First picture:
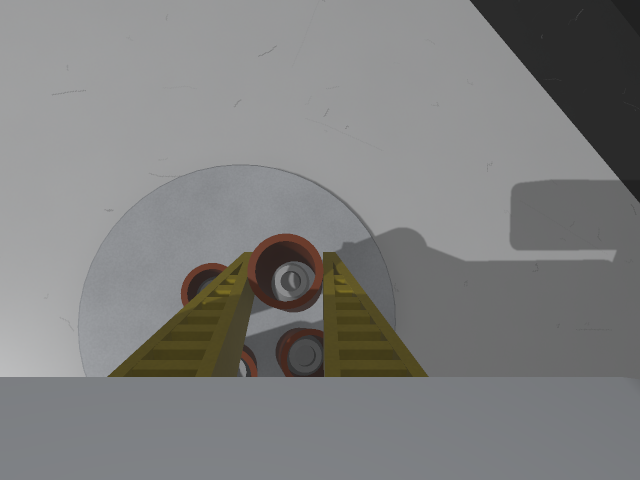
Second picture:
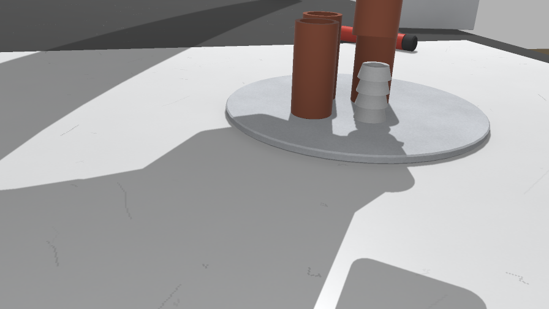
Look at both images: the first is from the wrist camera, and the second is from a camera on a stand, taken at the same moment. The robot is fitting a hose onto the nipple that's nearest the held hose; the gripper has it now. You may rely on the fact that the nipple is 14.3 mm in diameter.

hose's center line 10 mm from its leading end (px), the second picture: (377, 11)
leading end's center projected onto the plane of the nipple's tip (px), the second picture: (371, 64)
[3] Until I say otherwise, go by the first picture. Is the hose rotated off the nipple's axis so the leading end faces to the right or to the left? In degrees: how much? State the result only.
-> right, 8 degrees
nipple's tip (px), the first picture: (290, 281)
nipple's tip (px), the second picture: (375, 64)
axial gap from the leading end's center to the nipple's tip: 11.4 mm
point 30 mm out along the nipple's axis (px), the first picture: (298, 272)
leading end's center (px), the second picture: (374, 36)
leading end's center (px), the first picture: (294, 283)
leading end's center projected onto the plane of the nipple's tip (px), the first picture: (291, 286)
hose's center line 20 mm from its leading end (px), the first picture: (290, 278)
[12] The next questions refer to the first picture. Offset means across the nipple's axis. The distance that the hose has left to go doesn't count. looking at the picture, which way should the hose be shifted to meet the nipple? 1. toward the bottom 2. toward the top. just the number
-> 2
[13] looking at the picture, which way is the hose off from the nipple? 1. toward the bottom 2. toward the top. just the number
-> 1
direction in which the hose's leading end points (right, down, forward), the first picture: [0.00, 0.17, 0.99]
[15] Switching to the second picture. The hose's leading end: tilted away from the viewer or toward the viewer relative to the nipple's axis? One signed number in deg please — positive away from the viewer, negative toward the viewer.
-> -7
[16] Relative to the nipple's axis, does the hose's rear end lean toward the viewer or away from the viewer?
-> away
